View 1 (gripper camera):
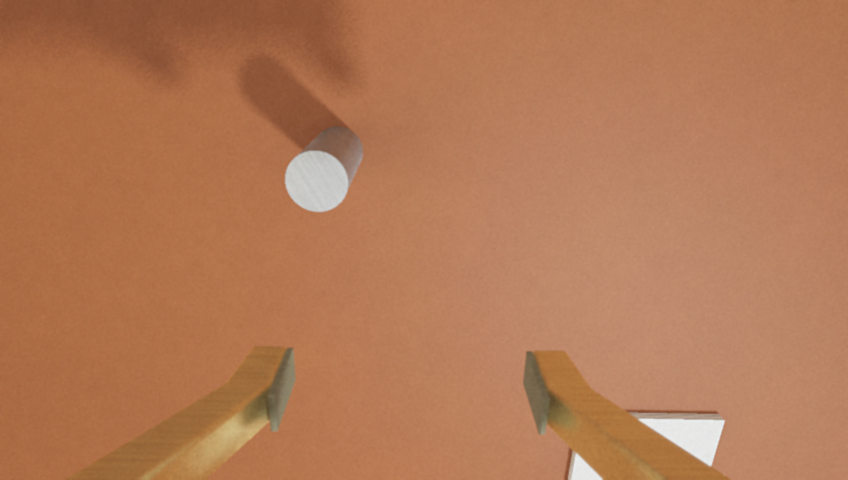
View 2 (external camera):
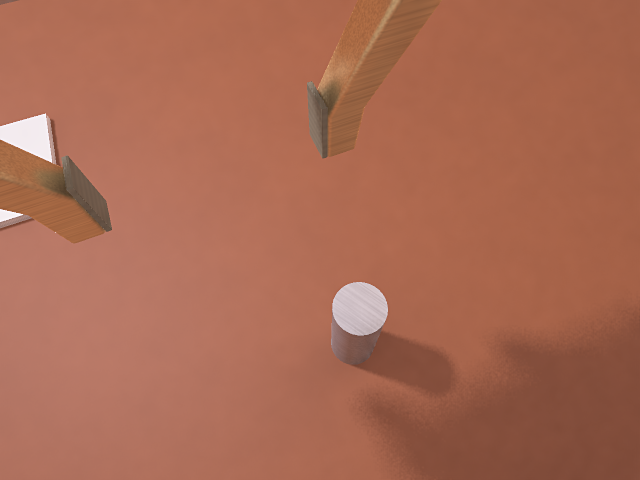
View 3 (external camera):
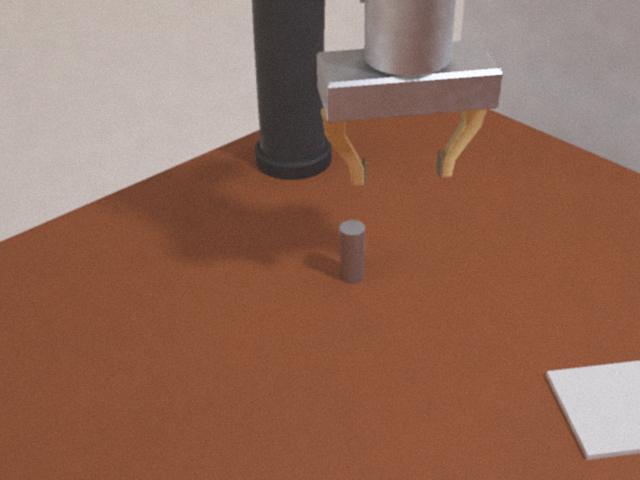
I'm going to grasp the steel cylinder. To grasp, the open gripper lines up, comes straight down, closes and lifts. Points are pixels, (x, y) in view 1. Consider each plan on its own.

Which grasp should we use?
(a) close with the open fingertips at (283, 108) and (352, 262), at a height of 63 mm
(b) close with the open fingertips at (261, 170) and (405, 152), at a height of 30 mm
(b)

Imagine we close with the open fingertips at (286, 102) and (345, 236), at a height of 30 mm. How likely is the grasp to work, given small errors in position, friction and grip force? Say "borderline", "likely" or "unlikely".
borderline

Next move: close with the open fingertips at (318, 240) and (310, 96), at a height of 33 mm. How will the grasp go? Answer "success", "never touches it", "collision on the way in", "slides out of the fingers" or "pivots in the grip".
success
